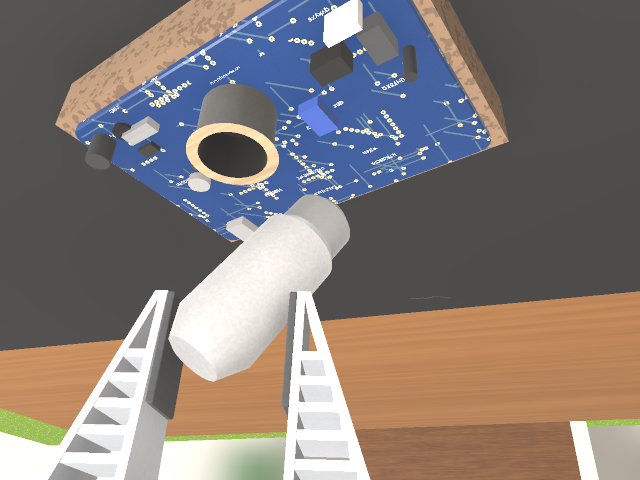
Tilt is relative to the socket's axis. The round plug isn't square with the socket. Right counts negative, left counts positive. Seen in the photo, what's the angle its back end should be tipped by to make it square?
-33°
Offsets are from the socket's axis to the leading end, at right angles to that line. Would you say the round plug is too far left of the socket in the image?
No
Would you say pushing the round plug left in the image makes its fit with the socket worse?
No
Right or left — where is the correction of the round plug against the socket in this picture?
Left
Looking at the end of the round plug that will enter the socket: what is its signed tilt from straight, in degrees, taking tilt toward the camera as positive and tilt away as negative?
-6°
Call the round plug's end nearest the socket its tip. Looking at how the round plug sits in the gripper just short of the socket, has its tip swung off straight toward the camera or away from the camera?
Its tip has swung 6° away from the camera.
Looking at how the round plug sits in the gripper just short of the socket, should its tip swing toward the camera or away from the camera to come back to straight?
Its tip should swing 6° toward the camera.
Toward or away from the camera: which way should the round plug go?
Toward the camera
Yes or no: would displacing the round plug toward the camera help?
Yes
